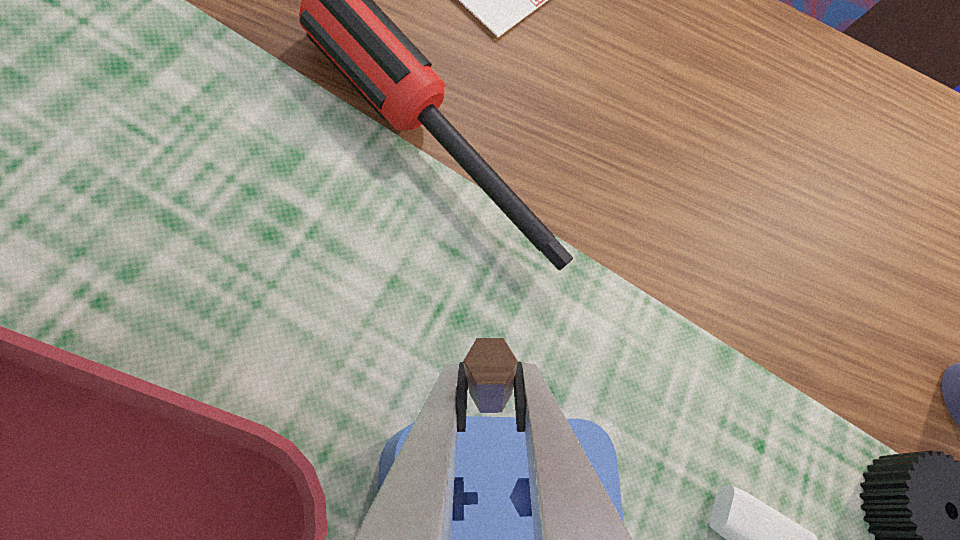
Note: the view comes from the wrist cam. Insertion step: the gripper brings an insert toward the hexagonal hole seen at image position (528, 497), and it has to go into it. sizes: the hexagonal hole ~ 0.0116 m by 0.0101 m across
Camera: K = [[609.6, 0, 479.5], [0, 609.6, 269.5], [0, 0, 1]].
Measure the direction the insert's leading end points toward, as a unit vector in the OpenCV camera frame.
[0.02, 0.37, 0.93]
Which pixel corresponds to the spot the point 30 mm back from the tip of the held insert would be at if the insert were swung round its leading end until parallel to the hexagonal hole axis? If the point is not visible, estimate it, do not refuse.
(537, 369)
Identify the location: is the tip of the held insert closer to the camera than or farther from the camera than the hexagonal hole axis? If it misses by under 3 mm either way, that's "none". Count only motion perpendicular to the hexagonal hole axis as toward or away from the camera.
Closer
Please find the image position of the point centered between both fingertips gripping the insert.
(490, 373)
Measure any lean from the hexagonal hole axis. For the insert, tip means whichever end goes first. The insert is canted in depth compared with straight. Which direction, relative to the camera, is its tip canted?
Away from the camera
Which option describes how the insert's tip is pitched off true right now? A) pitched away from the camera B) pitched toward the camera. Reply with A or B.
A
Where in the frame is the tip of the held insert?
(490, 394)
